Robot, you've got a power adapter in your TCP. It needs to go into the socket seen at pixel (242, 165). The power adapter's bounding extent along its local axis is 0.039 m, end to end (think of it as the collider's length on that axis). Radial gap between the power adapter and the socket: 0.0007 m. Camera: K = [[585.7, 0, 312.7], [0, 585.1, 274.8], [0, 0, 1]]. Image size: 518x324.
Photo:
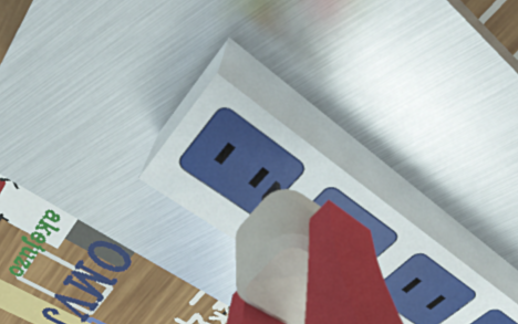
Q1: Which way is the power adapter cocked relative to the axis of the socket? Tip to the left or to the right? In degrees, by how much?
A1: 6° left

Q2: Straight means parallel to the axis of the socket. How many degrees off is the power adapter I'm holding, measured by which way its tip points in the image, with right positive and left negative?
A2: -6°

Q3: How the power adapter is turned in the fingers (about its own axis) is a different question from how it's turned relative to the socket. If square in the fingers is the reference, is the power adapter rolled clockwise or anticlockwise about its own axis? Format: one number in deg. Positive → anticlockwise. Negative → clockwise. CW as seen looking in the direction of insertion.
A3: -1

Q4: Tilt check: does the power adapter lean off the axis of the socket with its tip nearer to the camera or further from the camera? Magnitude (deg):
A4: 2° further

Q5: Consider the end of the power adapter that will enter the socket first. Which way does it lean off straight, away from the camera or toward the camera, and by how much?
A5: Away from the camera, 2°

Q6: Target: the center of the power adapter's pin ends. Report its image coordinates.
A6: [288, 201]

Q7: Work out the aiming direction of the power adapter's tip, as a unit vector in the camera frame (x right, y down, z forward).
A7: [-0.11, -0.62, 0.78]

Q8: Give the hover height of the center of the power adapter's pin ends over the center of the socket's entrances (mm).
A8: 18.4

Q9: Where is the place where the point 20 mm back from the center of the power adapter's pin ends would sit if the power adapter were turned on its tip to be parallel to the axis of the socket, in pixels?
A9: [286, 243]

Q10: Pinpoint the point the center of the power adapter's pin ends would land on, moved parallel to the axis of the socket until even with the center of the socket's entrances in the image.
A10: [290, 168]
